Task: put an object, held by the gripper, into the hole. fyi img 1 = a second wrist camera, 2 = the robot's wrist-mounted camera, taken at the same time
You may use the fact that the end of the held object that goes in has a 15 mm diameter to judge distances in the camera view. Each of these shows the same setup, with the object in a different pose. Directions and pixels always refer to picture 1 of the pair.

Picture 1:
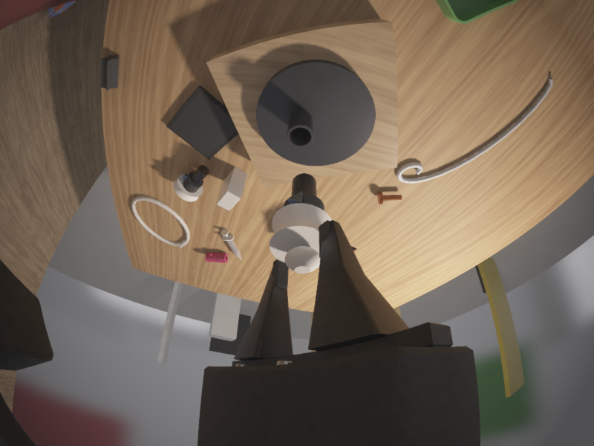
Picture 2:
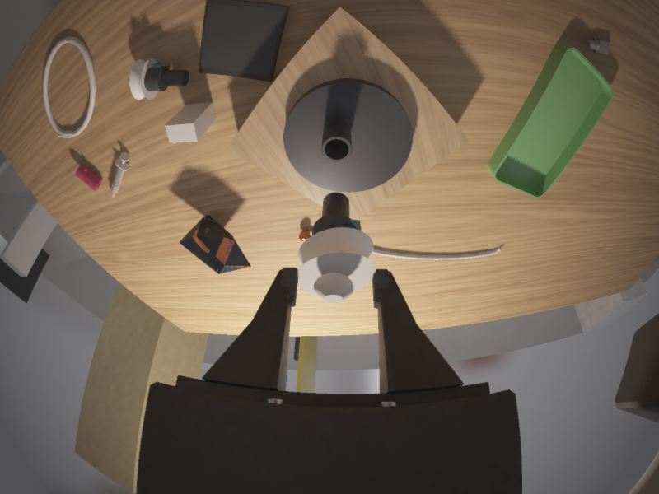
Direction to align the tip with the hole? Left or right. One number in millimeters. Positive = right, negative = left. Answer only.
-3.4
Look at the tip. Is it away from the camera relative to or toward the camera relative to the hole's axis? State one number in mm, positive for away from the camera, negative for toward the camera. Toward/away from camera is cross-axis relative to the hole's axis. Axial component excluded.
+2.0
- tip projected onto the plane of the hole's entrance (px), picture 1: x=304, y=139

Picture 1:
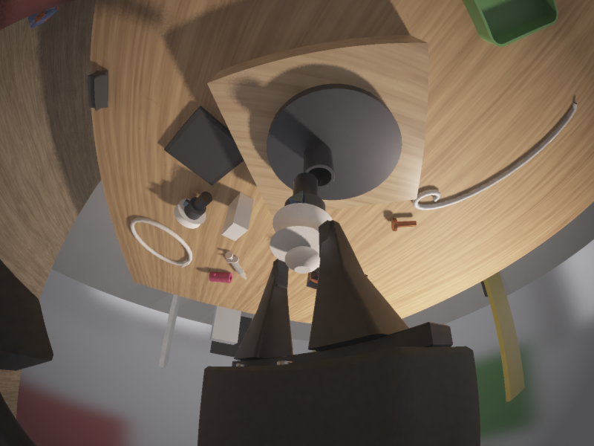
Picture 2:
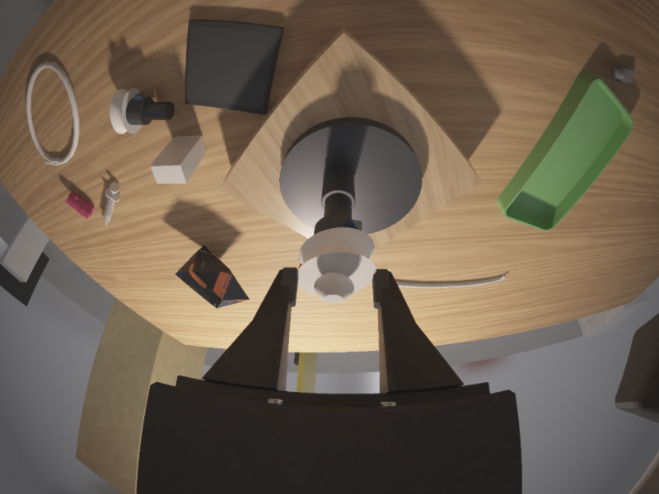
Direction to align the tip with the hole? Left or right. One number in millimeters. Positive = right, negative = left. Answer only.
+8.7
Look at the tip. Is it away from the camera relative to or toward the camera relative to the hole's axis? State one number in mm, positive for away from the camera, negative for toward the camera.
-6.9
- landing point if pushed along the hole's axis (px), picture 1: x=306, y=169

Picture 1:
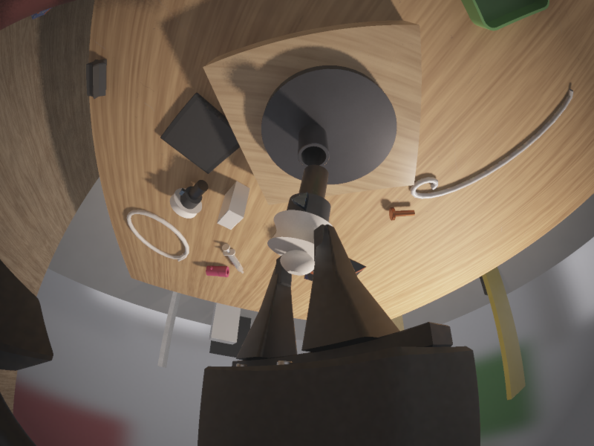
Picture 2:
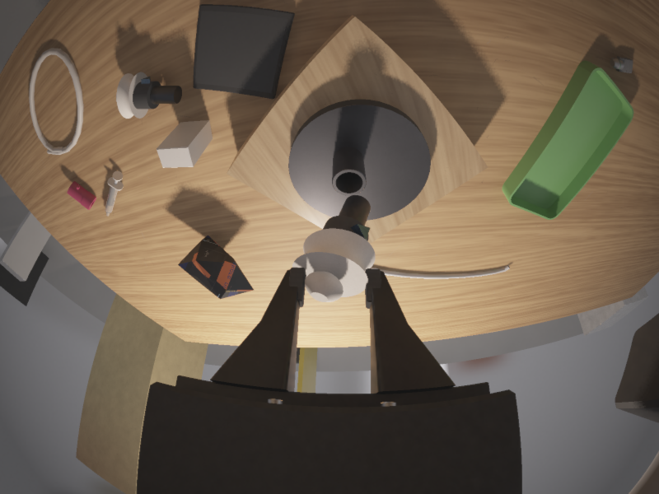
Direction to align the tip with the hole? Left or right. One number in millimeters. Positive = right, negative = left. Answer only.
-1.4
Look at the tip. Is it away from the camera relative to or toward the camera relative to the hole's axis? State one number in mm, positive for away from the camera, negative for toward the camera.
-4.6
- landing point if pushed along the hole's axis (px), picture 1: x=315, y=151

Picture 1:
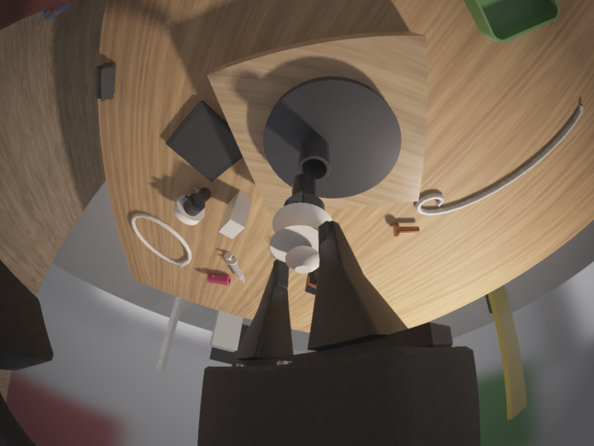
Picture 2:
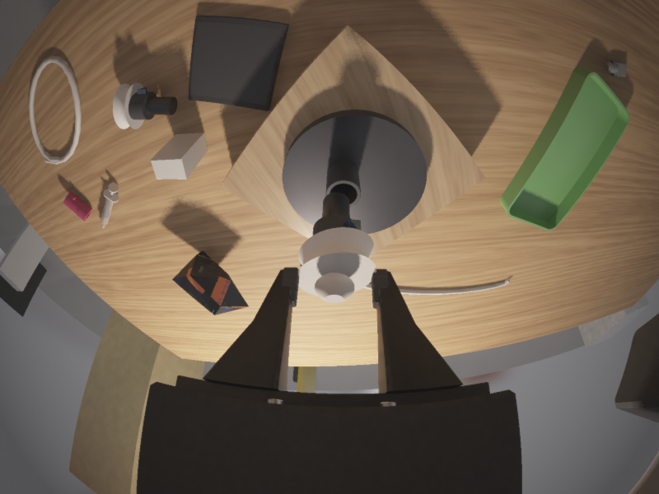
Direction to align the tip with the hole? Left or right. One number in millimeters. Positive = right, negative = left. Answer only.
+5.6
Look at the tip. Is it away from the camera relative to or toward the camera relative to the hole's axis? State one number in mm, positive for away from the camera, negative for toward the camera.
+1.5
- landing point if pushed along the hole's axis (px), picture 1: x=305, y=170

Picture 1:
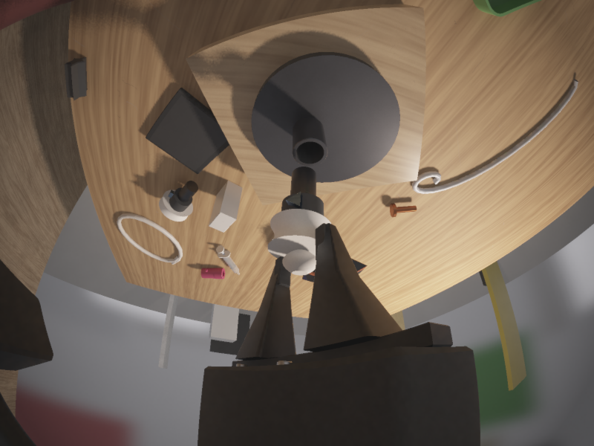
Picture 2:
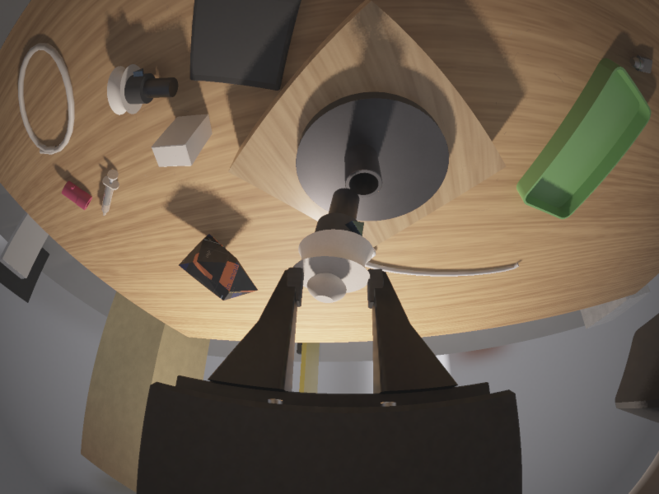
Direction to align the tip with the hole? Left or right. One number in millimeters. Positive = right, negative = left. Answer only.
+4.4
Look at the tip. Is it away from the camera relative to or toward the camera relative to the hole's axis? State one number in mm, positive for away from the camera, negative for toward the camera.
+9.4
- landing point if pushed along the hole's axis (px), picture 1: x=303, y=165
